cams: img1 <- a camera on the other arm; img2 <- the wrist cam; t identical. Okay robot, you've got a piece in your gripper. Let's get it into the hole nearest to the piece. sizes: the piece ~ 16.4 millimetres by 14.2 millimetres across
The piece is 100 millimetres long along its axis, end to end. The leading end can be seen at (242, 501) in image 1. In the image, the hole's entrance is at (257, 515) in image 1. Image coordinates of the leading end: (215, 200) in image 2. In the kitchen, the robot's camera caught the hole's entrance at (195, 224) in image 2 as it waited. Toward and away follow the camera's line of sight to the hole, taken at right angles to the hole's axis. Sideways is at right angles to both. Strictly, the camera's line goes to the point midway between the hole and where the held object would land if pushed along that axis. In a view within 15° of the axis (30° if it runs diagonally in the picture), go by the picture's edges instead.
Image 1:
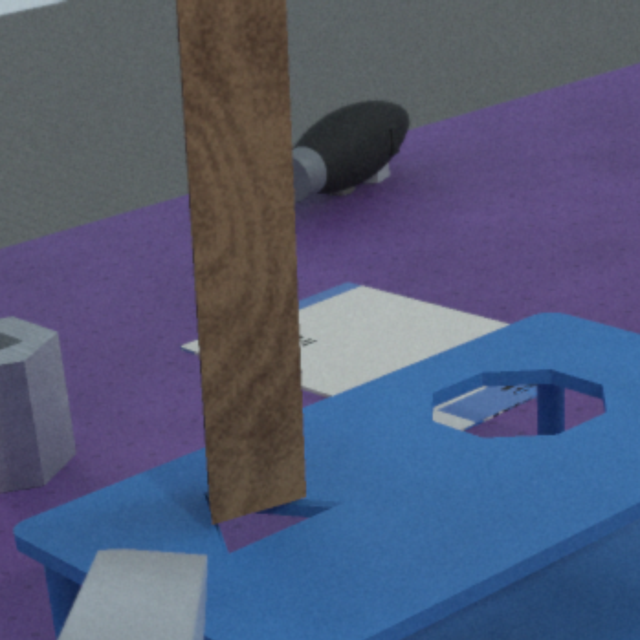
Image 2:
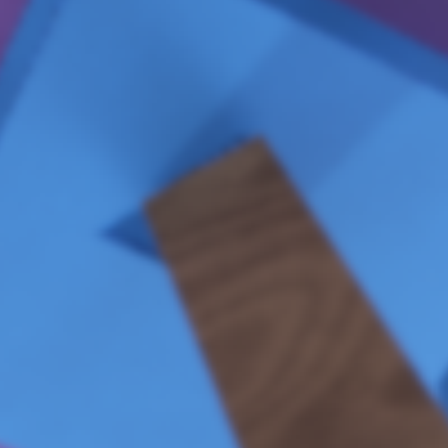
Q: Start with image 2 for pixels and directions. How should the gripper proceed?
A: Swing the piece's tail end 3° to the left and 2° nearer to the camera, pivoting on its leading end. Turn it 6° anticlockwise, as seen from its tail end. Move the piece 3.3 mm to the left and 2.4 mm further from the camera. Then guide it straight in.
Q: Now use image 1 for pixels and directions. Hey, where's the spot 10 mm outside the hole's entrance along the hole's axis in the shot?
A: (251, 452)
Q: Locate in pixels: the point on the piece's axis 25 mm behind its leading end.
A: (232, 336)
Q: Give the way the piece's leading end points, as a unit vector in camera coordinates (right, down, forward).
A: [0.04, 0.89, 0.45]
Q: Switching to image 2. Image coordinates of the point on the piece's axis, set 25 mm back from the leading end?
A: (257, 282)
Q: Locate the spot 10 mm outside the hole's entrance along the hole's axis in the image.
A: (204, 254)
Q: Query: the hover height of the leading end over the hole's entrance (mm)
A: 0.9 mm
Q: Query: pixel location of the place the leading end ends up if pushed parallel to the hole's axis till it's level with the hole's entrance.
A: (214, 197)
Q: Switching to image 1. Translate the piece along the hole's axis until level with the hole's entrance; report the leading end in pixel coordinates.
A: (242, 506)
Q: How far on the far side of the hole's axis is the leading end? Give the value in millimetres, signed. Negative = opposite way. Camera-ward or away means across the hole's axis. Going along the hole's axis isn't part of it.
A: 3.5
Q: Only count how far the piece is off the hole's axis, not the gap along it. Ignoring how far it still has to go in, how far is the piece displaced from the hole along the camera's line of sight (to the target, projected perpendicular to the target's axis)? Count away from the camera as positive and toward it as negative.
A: +3.5 mm
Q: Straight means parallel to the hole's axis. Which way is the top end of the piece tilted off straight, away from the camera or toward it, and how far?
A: Away from the camera, 3 degrees
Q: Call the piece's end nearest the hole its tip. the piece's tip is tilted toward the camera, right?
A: yes
